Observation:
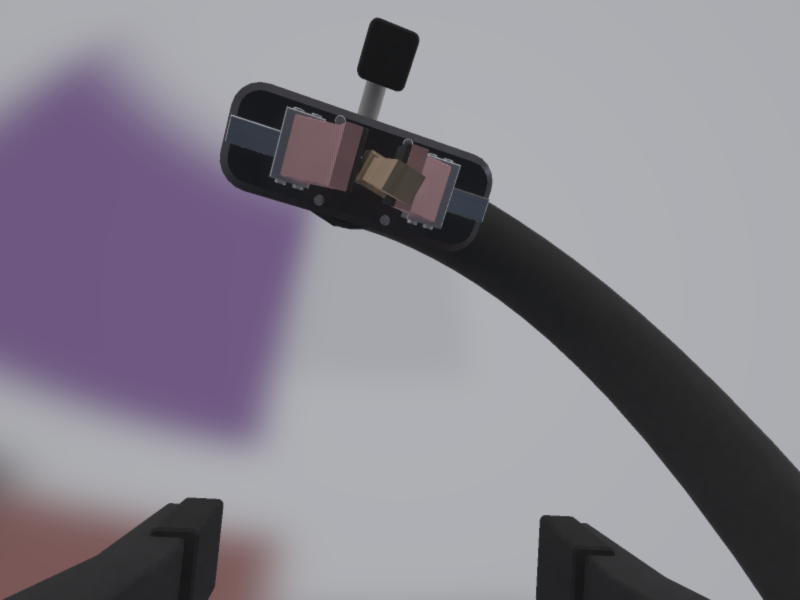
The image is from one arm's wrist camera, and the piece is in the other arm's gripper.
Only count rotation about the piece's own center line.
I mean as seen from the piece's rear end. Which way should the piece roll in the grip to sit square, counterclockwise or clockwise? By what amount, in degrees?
clockwise, 13 deg
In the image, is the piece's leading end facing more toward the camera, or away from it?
toward
